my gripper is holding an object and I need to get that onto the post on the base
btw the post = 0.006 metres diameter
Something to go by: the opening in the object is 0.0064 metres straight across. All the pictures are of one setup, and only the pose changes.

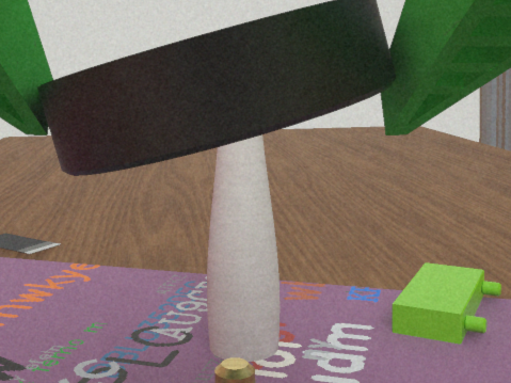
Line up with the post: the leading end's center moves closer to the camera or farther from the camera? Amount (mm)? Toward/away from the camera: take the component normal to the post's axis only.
3.9 mm closer
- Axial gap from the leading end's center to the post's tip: 35.1 mm

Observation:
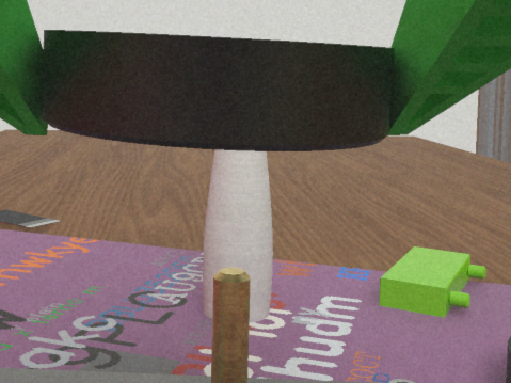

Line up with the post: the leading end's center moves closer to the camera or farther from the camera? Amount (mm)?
7.2 mm farther
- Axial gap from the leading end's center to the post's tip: 24.1 mm
